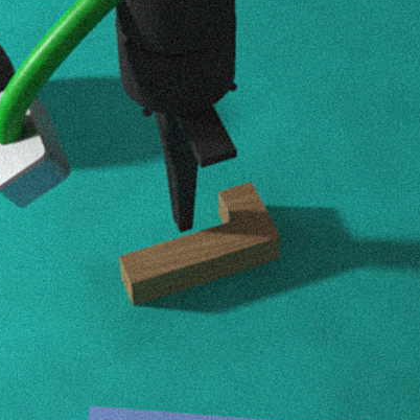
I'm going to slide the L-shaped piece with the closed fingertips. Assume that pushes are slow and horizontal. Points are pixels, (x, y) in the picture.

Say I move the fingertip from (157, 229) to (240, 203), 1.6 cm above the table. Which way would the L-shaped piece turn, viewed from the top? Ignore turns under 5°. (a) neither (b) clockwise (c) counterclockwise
b
